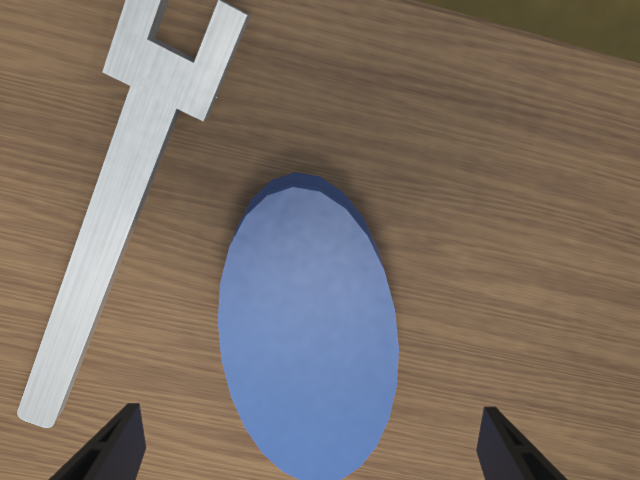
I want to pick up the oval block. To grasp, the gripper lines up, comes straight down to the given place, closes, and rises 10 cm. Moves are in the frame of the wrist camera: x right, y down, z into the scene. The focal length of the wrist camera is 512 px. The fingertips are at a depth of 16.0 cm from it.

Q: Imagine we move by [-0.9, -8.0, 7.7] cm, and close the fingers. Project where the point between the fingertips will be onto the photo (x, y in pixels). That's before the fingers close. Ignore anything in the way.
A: [295, 193]

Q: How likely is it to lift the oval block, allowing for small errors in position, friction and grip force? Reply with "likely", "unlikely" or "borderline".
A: unlikely

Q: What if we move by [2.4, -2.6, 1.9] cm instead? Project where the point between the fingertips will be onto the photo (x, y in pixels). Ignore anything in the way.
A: [380, 332]

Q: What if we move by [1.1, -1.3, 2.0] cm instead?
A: [343, 367]
